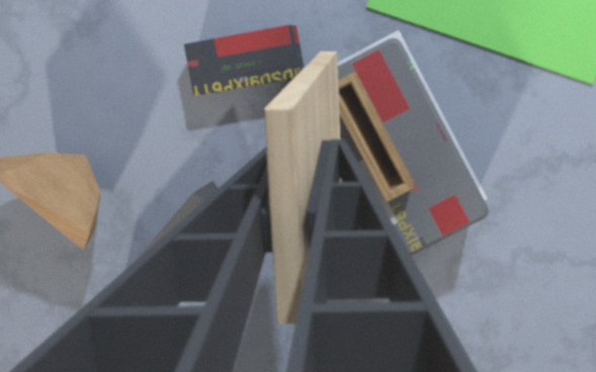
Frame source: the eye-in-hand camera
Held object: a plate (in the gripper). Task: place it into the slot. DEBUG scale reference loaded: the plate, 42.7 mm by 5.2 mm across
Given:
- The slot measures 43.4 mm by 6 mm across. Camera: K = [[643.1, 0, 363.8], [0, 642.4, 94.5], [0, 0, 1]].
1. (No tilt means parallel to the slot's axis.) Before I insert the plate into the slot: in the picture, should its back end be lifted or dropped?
Lifted
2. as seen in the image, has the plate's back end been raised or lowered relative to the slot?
it's been lowered.
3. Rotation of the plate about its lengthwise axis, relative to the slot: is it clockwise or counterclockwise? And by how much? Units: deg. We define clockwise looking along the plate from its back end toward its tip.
clockwise, 27°
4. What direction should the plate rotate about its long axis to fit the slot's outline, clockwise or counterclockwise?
counterclockwise
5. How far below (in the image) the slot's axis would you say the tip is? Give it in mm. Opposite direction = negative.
-11
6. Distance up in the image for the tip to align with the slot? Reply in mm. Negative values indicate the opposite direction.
-11
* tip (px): (331, 117)
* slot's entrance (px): (370, 137)
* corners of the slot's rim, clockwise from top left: (336, 90), (350, 83), (403, 183), (390, 191)
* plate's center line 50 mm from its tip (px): (310, 162)
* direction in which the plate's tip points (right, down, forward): [0.05, -0.18, 0.98]
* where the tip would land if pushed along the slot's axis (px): (340, 109)
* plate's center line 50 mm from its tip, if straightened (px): (313, 133)
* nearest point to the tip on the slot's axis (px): (367, 150)
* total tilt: 8°
